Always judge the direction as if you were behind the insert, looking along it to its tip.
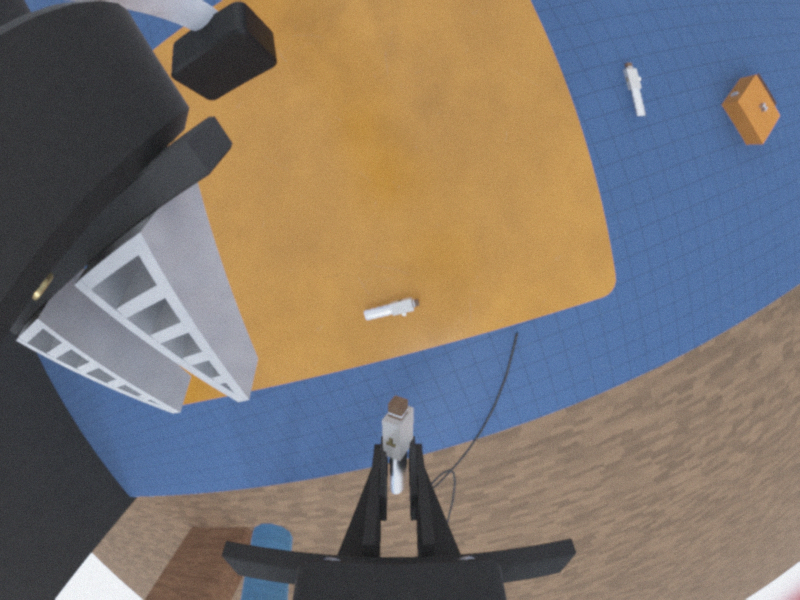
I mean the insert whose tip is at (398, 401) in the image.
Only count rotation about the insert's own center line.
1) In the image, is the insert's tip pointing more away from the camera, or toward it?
Toward
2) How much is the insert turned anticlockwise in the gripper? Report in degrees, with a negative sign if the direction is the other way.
+28
